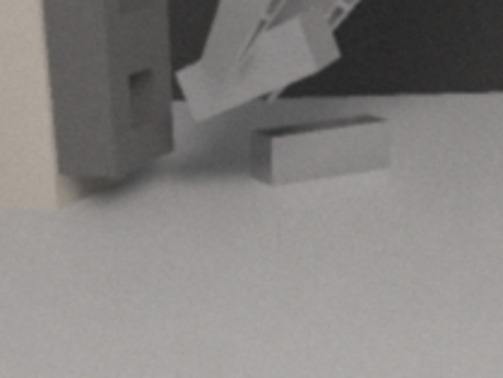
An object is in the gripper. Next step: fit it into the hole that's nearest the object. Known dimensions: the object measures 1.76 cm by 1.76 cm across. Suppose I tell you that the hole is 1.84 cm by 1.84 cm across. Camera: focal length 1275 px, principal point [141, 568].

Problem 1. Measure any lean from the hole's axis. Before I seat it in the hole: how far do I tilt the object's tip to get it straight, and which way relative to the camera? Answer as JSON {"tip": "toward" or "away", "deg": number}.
{"tip": "toward", "deg": 10}
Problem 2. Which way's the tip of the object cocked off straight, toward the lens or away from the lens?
Away
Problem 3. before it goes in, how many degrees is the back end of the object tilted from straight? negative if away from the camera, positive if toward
+10°
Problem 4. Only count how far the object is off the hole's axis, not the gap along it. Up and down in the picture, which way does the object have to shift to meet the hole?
Down
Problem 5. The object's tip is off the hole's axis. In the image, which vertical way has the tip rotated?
Down
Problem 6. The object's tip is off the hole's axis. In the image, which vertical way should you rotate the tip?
Up
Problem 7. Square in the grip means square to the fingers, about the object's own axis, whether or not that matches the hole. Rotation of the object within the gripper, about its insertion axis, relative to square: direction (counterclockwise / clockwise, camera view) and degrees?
counterclockwise, 28°
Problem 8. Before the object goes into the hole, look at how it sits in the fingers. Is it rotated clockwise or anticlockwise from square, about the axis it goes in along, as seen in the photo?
It's rotated anticlockwise from square.
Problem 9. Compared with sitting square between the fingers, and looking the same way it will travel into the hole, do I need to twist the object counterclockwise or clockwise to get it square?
clockwise
